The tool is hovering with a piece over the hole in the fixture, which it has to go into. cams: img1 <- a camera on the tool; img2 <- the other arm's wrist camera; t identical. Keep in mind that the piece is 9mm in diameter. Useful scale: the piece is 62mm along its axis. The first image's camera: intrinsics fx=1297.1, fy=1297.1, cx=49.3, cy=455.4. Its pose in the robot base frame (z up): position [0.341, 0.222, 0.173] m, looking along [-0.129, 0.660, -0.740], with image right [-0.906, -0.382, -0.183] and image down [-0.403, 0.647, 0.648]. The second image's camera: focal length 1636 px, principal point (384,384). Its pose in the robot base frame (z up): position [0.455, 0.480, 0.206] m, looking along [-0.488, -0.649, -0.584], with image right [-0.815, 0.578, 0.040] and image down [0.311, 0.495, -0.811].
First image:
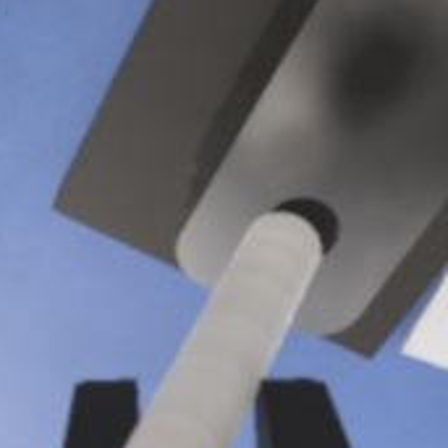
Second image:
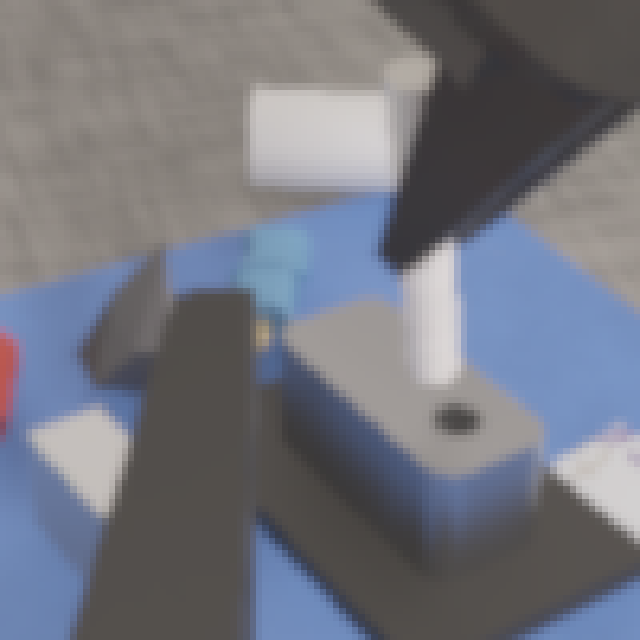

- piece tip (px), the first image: (282,247)
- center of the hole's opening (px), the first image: (301,230)
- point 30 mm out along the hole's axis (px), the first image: (290,374)
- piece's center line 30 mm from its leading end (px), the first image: (206,395)
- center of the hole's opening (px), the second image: (456,419)
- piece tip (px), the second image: (434,367)
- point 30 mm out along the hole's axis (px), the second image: (468,278)
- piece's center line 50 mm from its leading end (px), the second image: (418,139)
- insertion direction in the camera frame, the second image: [-0.04, 0.81, 0.58]
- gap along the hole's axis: 11.2 mm
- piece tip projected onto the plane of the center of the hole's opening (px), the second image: (430,417)
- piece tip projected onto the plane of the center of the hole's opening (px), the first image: (287,199)

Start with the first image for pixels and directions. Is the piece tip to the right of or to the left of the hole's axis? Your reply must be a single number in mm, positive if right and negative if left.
-2.1

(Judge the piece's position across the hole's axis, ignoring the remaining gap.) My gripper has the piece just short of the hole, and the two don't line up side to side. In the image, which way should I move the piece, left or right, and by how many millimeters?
Right, 2.1 mm

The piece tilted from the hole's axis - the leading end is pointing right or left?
right

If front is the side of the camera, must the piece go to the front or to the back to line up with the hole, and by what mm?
To the back, 4.3 mm.

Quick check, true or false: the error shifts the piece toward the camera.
True

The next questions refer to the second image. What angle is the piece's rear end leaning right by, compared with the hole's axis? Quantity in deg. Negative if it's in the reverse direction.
-6

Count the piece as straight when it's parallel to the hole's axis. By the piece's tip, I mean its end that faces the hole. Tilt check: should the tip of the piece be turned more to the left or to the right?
left
